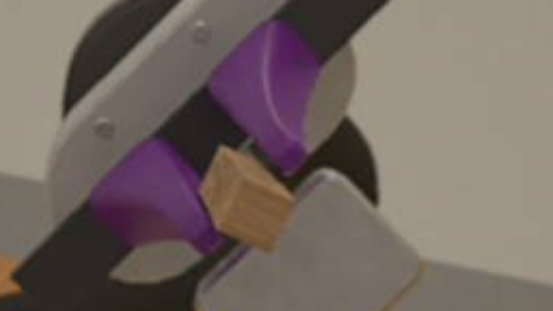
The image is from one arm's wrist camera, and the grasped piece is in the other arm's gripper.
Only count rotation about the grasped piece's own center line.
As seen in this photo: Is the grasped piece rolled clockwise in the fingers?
No

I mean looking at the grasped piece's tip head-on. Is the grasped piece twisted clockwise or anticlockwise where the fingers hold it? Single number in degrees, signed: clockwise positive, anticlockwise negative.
-20

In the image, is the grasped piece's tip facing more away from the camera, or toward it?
Toward

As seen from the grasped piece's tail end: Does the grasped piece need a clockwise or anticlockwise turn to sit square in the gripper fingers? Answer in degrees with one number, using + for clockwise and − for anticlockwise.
-20
